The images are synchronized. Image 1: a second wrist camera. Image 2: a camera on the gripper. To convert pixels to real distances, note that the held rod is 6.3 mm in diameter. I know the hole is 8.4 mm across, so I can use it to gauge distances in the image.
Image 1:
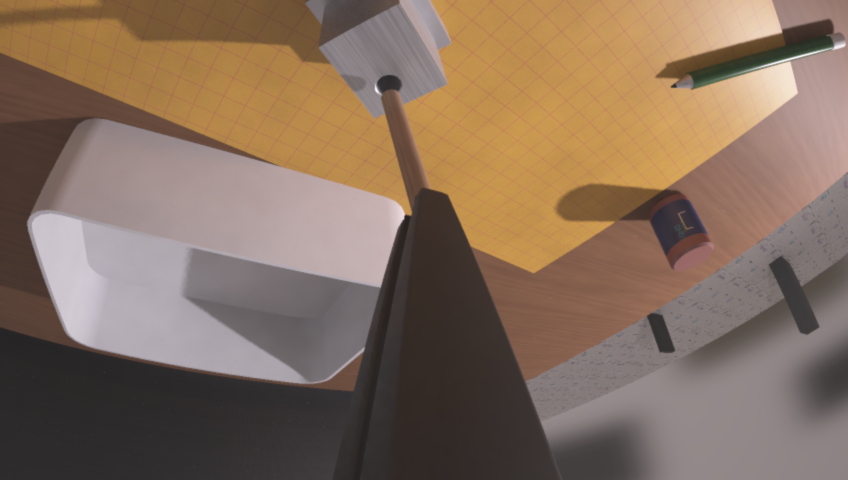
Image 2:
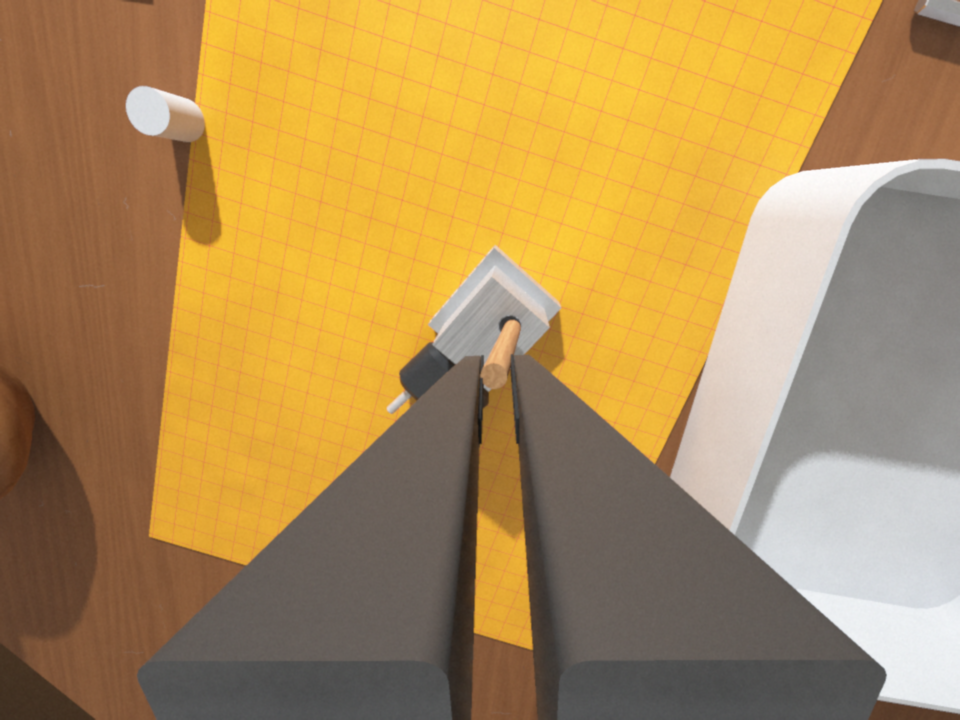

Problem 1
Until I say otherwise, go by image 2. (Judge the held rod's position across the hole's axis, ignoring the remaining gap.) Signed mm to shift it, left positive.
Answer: 0.9 mm

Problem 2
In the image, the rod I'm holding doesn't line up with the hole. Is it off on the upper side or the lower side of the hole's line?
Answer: upper

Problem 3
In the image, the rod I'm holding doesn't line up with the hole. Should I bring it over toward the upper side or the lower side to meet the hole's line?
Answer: lower

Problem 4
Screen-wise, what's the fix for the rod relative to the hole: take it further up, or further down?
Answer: Take it further down on the screen.

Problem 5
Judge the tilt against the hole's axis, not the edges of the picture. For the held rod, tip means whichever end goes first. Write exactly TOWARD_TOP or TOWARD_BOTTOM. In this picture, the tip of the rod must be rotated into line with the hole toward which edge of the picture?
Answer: TOWARD_TOP

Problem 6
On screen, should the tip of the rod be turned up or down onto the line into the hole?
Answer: up

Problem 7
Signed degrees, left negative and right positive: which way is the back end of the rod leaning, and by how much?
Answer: -3.7°

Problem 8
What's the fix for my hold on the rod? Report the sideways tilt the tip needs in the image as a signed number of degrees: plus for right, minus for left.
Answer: -3.7°

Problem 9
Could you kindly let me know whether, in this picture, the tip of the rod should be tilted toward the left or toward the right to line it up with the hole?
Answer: The tip should be tilted toward the left.
